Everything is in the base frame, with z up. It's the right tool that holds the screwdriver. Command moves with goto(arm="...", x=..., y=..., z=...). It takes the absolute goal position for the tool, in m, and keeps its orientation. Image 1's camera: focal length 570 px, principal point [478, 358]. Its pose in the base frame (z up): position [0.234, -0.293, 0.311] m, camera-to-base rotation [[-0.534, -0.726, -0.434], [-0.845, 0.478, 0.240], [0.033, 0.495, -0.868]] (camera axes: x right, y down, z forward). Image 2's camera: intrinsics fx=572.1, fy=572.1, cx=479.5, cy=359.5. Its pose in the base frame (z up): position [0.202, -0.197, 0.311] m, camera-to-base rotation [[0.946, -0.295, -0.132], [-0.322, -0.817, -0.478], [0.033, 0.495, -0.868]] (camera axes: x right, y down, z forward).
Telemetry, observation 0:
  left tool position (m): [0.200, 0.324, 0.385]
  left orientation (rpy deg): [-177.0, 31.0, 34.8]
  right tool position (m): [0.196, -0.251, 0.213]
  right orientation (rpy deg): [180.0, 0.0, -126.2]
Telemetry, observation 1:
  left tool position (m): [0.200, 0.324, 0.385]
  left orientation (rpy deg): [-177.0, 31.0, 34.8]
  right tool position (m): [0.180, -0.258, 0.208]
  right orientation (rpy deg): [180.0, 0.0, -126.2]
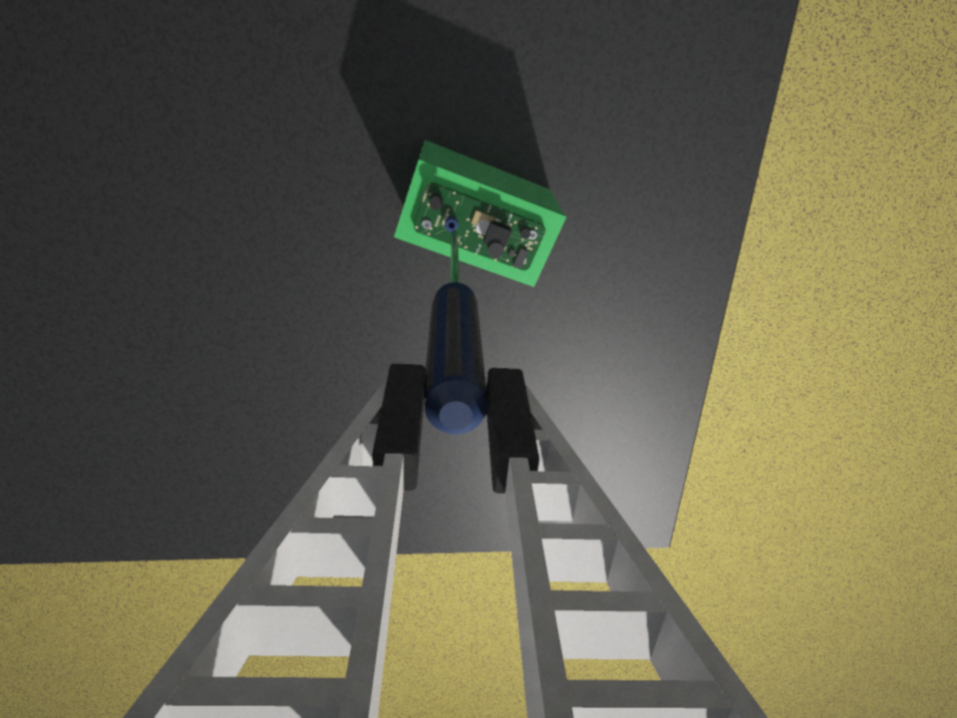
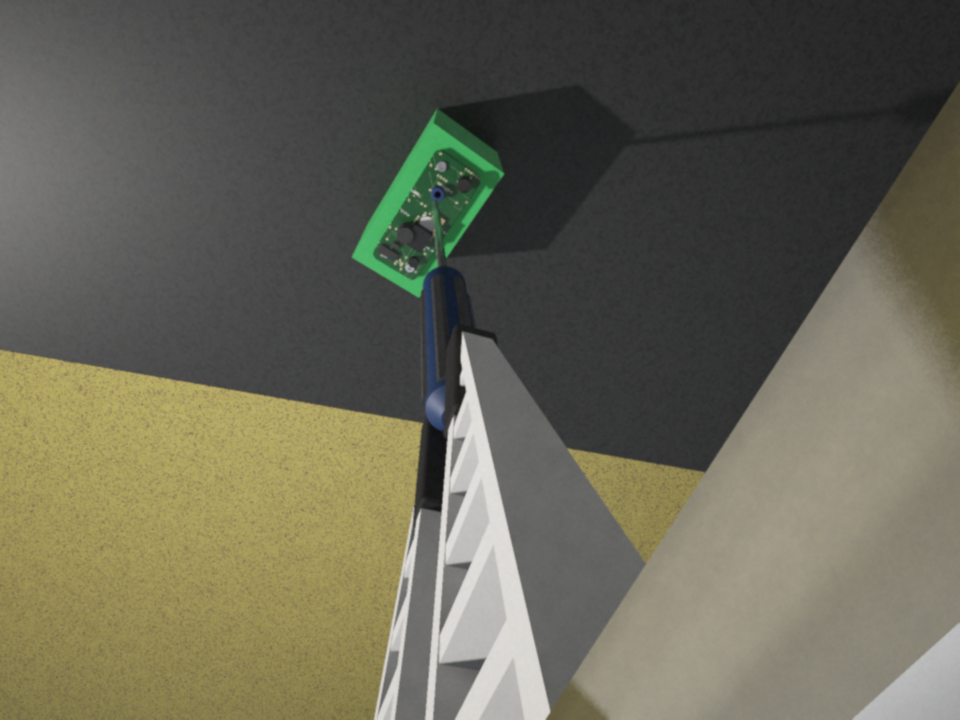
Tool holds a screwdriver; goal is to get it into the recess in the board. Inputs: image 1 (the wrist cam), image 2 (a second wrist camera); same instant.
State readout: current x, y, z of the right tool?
[0.180, -0.258, 0.208]
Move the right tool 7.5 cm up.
goto(arm="right", x=0.180, y=-0.258, z=0.283)
